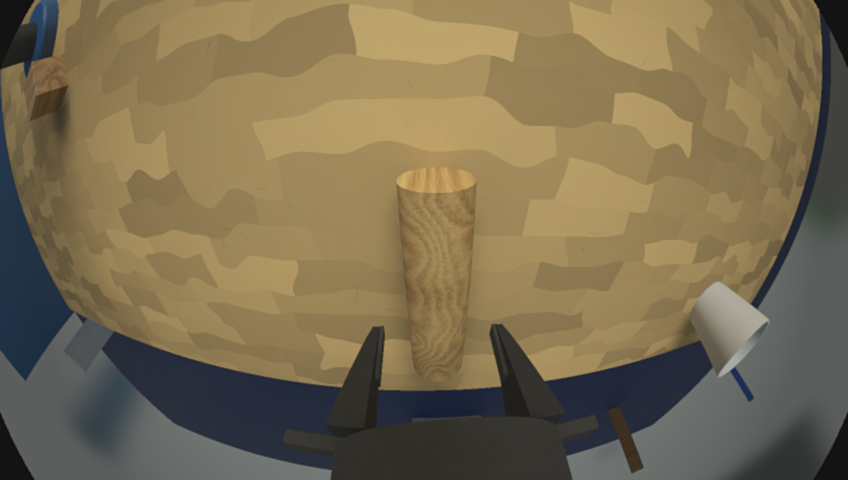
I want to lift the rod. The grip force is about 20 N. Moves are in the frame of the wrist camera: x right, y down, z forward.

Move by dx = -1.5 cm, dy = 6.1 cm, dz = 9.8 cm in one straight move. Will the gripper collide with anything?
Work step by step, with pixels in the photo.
Path of the gripper's tip: (438, 330) to (414, 361)
Height above the table: 5.5 cm to 0.2 cm
After 5.7 cm, a finger hits the rod at (460, 352).
Answer: Yes.

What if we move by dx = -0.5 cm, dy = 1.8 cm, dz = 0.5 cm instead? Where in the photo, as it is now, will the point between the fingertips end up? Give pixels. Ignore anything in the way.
(427, 360)
